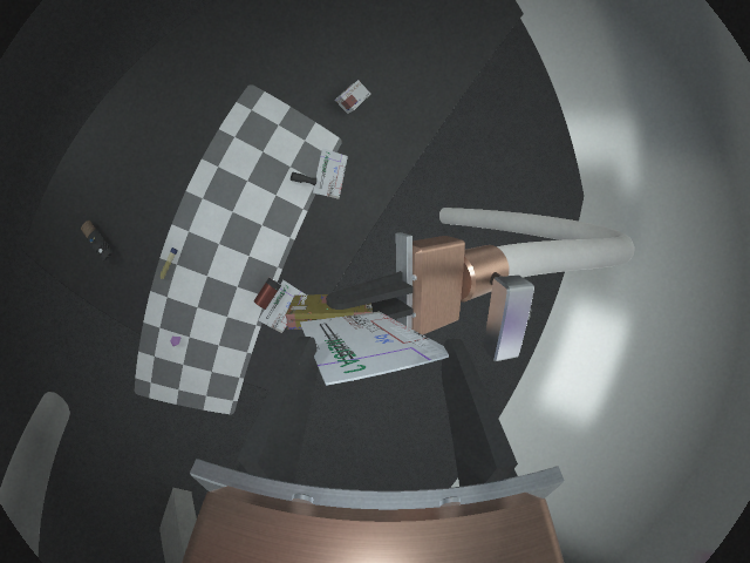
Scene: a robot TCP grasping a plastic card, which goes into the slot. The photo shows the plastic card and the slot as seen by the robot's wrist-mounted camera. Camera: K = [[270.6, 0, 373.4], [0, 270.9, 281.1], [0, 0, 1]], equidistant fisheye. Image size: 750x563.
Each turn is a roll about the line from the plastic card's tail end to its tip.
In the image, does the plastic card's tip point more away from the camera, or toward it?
away

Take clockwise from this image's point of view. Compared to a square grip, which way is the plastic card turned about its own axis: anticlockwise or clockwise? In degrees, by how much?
anticlockwise, 3.9°

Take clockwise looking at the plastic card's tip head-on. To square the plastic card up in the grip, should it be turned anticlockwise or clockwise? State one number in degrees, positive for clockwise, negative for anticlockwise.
-3.9

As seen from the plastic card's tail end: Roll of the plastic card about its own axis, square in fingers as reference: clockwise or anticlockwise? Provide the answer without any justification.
anticlockwise
